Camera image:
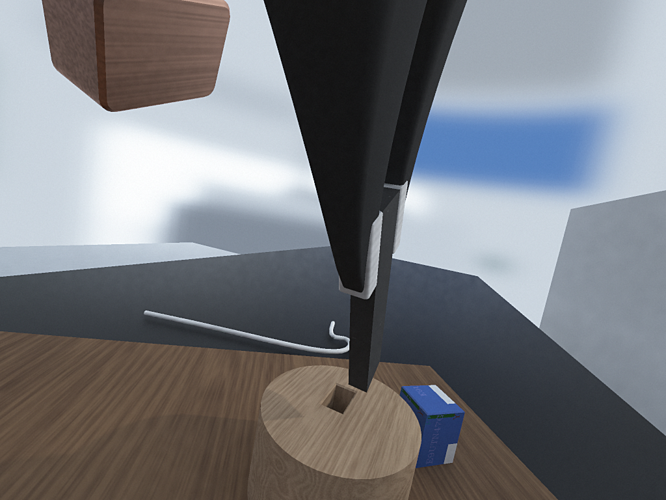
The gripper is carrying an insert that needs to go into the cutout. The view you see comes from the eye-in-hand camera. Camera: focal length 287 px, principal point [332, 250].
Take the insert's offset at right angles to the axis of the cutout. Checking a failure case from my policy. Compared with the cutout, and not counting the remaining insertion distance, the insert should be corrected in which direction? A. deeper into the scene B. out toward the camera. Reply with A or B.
A

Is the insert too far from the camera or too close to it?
Too close to the camera, by 4 mm.

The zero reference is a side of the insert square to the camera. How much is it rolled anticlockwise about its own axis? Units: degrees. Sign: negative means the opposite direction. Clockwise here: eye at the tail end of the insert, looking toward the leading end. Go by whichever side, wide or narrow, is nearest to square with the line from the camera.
-18

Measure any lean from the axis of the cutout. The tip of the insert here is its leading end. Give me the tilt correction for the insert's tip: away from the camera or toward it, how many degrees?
Toward the camera, 29°

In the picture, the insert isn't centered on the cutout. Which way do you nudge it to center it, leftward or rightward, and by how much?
Leftward, 10 mm

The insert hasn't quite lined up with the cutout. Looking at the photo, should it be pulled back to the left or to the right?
It should be pulled back to the left.

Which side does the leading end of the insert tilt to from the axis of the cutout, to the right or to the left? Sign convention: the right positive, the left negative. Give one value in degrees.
+5

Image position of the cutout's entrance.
[339, 397]

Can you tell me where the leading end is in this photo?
[364, 372]

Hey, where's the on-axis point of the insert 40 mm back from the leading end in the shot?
[369, 312]

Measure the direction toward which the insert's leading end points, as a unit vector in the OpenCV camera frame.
[0.02, 0.83, 0.55]

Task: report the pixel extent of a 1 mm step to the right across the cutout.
2.0

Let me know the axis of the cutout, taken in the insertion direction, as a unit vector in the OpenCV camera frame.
[-0.18, 0.98, 0.11]

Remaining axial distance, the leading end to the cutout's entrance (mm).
18 mm

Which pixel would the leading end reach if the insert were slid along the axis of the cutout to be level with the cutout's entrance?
[357, 406]

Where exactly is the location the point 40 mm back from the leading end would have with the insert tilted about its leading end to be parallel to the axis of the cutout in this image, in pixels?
[380, 291]

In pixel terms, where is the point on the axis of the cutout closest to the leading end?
[345, 363]

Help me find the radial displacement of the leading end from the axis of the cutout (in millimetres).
10 mm
